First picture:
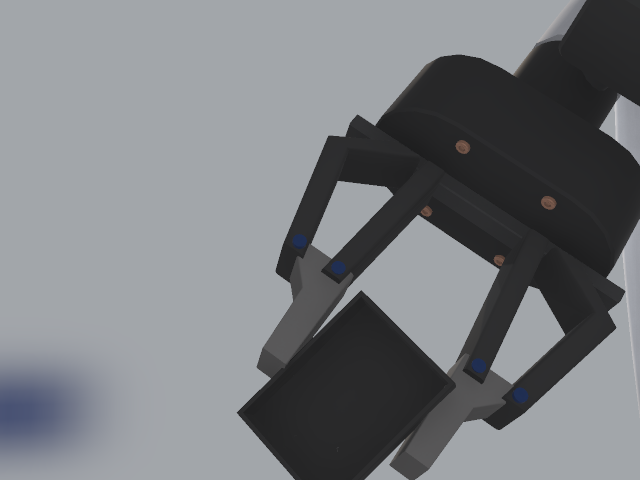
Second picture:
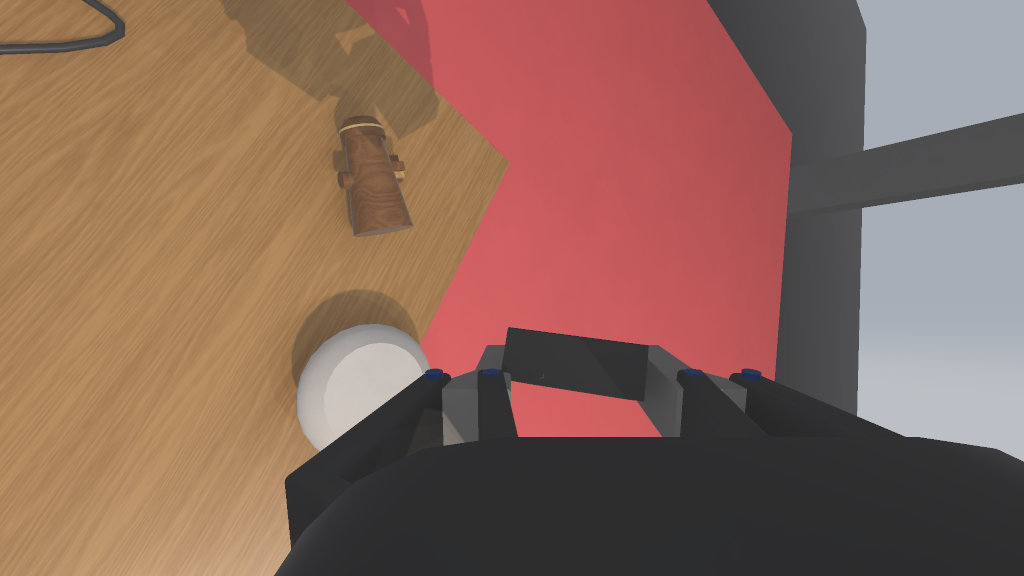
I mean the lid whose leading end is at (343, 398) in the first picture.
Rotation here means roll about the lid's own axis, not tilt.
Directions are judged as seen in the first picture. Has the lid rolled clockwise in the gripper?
yes
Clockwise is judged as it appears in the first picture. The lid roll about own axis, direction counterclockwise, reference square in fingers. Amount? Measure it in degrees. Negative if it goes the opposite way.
-11
